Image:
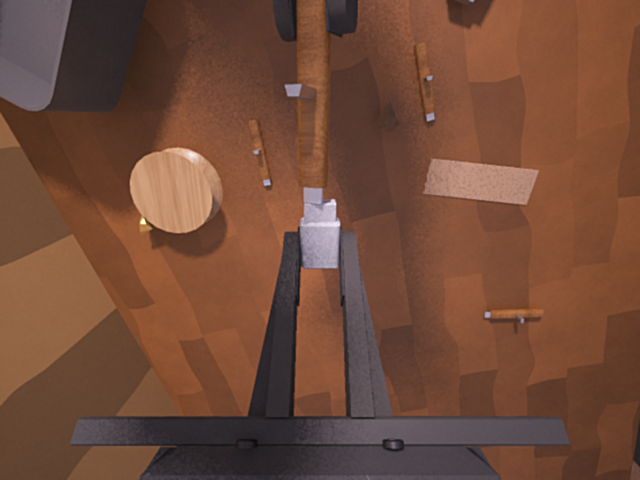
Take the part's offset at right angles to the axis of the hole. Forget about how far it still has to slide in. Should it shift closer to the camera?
No

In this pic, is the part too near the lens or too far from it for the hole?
Too near

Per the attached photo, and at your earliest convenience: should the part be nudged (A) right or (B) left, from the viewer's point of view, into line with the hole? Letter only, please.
A

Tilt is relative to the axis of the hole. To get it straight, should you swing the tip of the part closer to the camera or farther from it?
farther

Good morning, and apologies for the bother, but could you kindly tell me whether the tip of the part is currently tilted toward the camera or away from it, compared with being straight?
Toward
